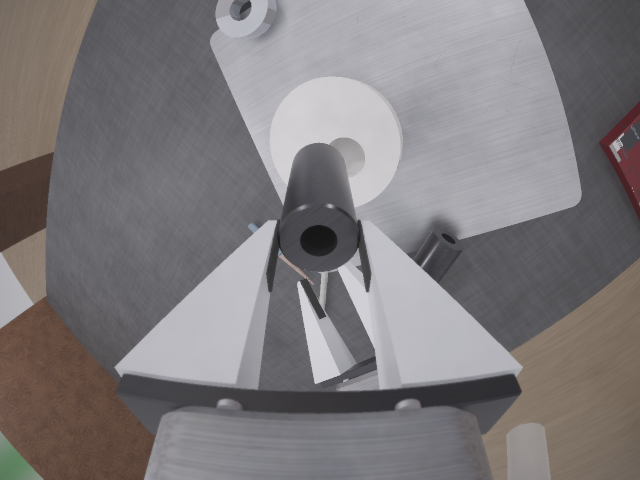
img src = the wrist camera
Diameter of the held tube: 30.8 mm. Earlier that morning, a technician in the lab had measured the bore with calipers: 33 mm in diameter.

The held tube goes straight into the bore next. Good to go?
Not yet. Swing the held tube's rear end 19° left and 7° toward the top of the picture, pivoting on its tip. Shift the held tube 4 mm left and 9 mm toward the bottom of the picture. Then guide it straight in.
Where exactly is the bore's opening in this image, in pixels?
[344, 157]
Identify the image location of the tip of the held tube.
[318, 168]
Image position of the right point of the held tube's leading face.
[345, 167]
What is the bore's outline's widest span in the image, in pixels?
42 px
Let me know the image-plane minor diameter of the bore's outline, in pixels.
39 px
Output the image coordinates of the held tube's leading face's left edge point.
[292, 169]
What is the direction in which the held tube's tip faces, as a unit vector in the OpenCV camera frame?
[0.00, -0.53, 0.85]
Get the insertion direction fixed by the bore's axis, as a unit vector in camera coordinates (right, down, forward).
[0.33, -0.40, 0.86]
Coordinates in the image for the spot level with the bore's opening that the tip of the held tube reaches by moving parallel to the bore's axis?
[349, 147]
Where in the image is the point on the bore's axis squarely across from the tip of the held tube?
[312, 182]
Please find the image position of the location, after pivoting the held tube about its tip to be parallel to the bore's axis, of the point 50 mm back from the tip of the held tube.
[281, 194]
